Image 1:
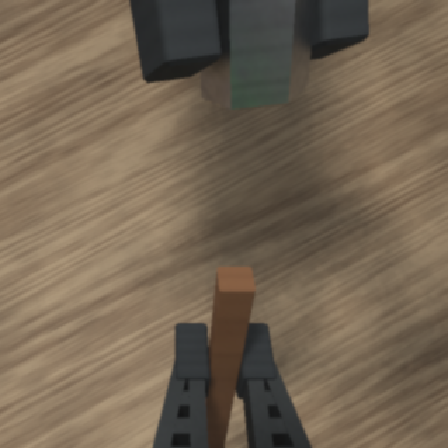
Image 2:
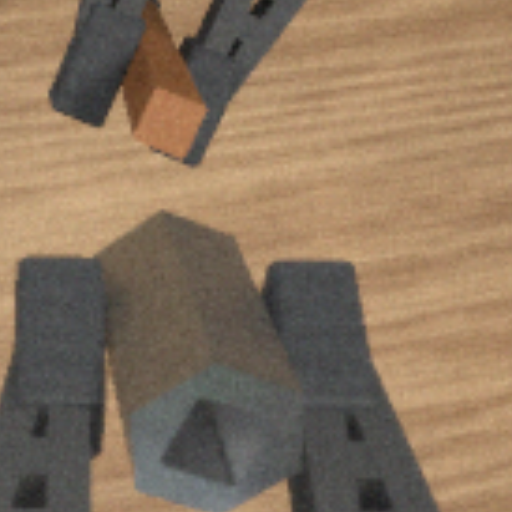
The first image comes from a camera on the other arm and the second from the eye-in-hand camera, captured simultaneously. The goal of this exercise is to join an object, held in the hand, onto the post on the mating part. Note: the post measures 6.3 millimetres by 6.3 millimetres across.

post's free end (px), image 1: (235, 278)
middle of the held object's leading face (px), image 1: (254, 93)
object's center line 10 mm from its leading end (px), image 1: (255, 4)
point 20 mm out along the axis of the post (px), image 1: (251, 172)
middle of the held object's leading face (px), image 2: (165, 278)
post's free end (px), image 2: (169, 123)
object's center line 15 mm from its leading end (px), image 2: (195, 372)
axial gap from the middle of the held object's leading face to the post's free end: 27.7 mm
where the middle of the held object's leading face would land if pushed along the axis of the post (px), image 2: (141, 181)
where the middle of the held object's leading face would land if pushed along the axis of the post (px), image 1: (232, 253)
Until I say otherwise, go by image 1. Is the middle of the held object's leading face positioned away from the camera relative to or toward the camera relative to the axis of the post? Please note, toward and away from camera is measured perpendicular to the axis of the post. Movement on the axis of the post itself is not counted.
away
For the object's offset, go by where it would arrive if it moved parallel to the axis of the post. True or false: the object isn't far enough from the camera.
False
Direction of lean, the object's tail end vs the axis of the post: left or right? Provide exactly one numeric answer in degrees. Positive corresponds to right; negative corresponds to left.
-7
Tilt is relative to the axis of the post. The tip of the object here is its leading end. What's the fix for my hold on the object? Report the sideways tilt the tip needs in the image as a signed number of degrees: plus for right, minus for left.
-7°
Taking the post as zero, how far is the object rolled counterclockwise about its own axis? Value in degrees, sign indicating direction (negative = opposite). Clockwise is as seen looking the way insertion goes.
-1
